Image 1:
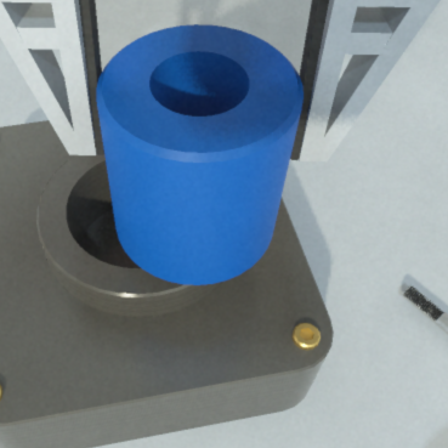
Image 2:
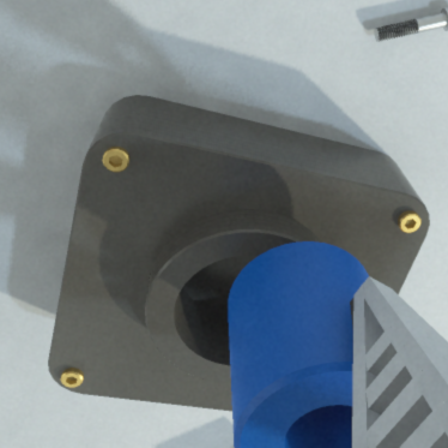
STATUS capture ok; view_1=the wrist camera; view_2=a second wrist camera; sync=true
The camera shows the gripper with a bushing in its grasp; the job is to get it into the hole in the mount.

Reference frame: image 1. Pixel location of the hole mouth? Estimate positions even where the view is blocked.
(140,205)
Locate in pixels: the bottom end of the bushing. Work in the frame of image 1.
(194,217)
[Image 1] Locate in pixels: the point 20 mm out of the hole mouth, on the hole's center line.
(133,123)
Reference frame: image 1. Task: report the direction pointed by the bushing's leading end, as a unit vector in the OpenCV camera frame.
[0.02, 0.58, 0.82]
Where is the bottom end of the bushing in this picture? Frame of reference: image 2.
(300,302)
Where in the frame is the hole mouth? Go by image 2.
(245,313)
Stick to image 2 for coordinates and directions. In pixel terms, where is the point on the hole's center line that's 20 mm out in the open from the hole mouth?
(252,398)
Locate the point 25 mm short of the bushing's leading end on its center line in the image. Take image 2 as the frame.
(326,418)
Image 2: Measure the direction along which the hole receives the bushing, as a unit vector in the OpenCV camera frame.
[-0.12, -0.43, 0.89]
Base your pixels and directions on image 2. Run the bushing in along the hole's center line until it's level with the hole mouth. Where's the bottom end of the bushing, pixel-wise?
(297,286)
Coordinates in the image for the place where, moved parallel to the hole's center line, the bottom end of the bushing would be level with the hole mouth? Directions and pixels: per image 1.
(193,233)
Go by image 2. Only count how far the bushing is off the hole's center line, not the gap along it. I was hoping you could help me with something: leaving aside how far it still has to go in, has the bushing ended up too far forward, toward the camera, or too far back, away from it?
forward
